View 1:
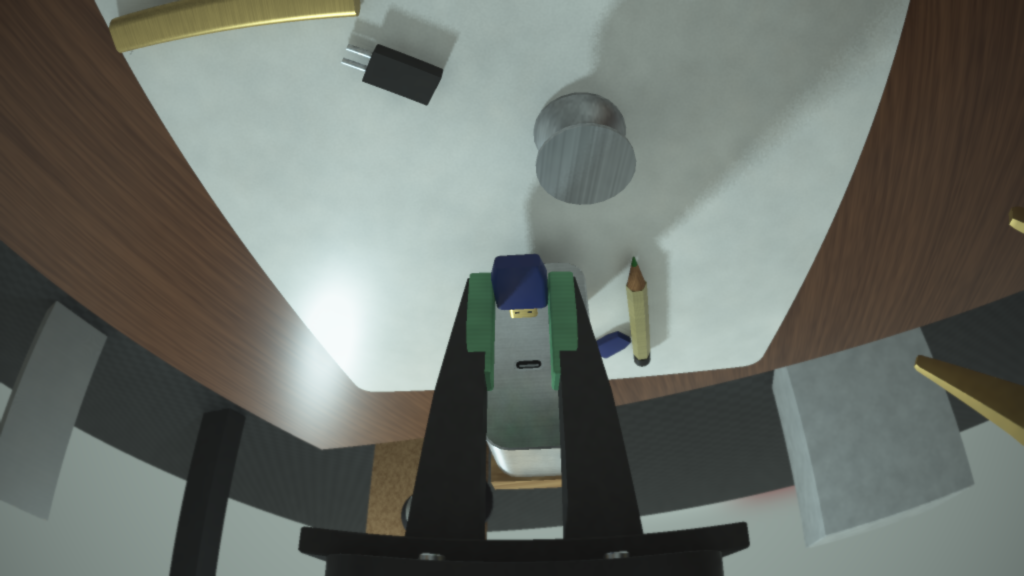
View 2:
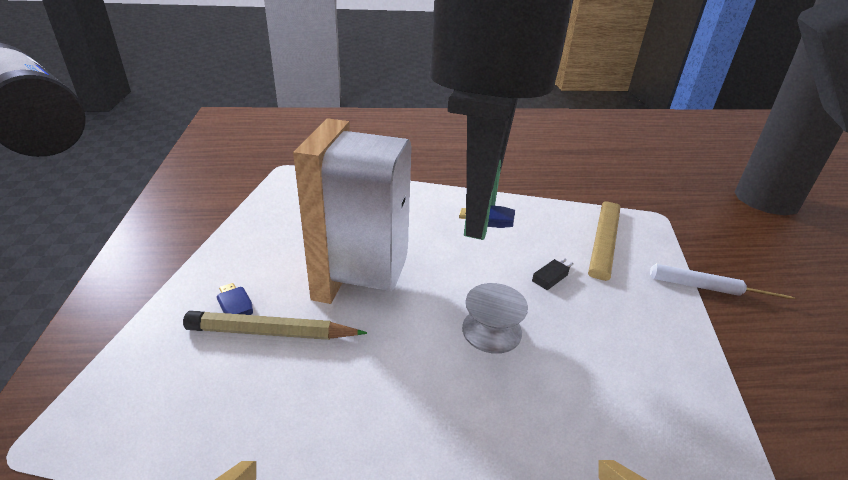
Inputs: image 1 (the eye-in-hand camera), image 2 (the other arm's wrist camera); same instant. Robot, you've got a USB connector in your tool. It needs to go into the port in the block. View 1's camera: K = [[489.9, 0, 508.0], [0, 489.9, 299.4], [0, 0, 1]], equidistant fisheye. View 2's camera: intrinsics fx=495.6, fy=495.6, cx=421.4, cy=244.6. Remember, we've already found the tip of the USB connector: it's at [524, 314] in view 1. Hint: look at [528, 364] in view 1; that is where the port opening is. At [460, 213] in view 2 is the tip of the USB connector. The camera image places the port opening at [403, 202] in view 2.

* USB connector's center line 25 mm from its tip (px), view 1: [517, 265]
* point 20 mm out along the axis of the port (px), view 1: [523, 334]
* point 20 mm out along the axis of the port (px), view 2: [441, 208]
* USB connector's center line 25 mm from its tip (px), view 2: [510, 217]
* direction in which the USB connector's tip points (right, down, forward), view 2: [-0.97, -0.11, 0.20]
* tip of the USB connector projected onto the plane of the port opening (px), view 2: [402, 204]
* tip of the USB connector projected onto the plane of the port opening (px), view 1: [531, 362]
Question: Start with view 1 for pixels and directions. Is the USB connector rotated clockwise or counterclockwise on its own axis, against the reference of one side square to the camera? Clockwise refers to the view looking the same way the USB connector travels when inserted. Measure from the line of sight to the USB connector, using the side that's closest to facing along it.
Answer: clockwise
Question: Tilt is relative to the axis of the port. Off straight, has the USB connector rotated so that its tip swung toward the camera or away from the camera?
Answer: Away from the camera
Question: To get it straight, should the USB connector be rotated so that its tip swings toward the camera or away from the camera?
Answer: Toward the camera
